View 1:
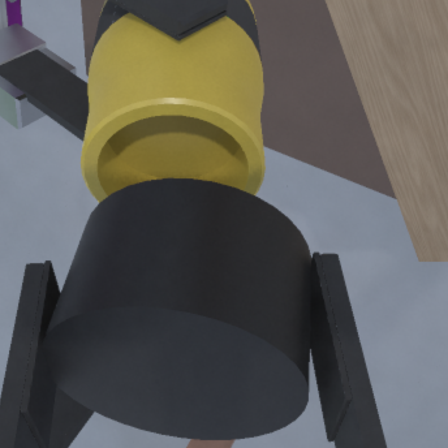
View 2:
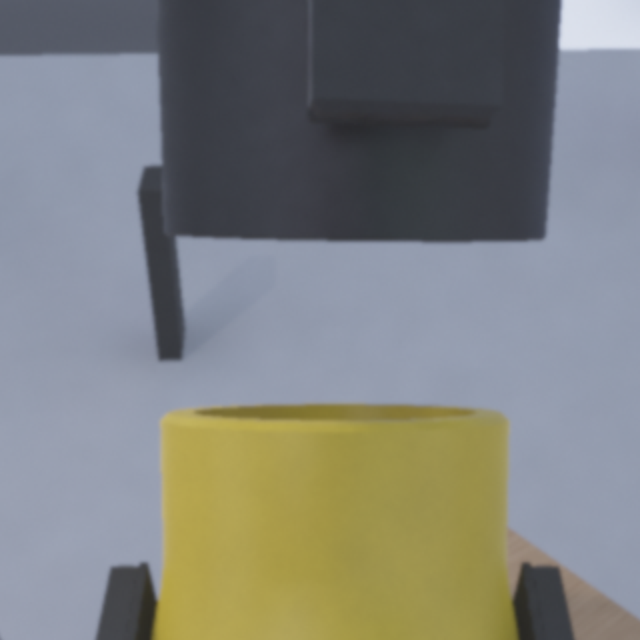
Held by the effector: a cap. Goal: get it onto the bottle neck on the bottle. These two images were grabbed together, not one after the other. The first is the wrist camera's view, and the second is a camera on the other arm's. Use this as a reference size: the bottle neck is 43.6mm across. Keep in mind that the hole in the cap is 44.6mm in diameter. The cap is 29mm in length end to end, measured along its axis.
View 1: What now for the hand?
Tilt the cap's tail end 9° right, pivoting on its leading end. Shift the cap 5 mm left and 3 mm to the near side. Then push it straight on.
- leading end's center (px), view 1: (195, 258)
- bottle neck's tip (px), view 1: (173, 174)
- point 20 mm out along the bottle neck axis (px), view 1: (170, 240)
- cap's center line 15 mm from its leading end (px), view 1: (184, 318)
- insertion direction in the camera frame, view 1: [0.00, -0.73, 0.69]
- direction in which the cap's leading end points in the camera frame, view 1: [0.15, -0.71, 0.68]
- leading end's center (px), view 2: (354, 236)
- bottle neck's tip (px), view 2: (335, 411)
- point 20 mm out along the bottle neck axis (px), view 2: (335, 250)
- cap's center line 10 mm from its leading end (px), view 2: (356, 155)
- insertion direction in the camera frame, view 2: [0.00, 0.99, 0.12]
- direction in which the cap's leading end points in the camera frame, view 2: [-0.01, 0.96, 0.26]
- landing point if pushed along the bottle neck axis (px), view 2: (354, 408)
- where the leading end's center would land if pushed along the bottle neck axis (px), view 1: (195, 183)
